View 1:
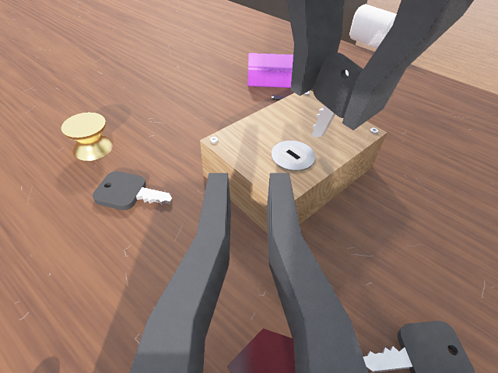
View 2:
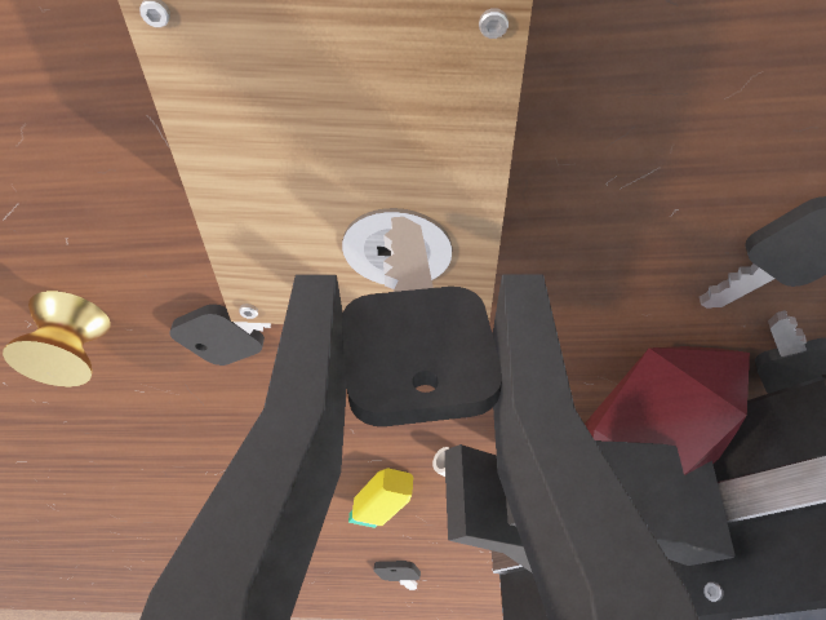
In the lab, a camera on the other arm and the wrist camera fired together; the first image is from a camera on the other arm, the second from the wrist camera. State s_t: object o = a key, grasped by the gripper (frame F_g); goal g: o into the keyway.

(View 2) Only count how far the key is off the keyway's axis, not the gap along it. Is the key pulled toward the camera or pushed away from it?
pulled
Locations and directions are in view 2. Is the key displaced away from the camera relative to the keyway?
No
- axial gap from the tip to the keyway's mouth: 6.0 mm
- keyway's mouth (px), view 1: (293, 154)
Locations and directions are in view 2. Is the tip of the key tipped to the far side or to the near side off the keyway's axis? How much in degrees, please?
far side, 5°
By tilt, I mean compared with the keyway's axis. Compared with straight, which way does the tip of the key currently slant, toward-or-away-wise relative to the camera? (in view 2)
Away from the camera
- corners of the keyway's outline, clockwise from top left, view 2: (377, 246), (416, 247), (416, 257), (377, 255)
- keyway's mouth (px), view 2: (397, 251)
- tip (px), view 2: (397, 222)
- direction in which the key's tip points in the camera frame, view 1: [-0.21, 0.59, 0.78]
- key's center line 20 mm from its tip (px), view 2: (410, 300)
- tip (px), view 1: (314, 134)
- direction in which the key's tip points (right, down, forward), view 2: [-0.13, -0.74, 0.66]
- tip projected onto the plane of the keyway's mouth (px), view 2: (399, 200)
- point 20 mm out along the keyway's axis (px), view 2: (389, 328)
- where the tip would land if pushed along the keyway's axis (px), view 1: (312, 143)
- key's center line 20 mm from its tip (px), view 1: (330, 105)
